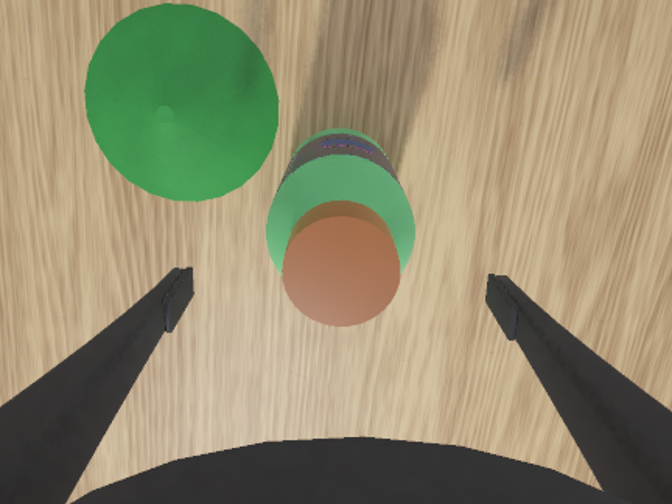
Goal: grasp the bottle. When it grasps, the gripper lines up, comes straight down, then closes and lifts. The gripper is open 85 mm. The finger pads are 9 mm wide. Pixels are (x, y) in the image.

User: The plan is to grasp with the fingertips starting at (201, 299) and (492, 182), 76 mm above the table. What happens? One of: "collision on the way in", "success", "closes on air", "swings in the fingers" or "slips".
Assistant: success
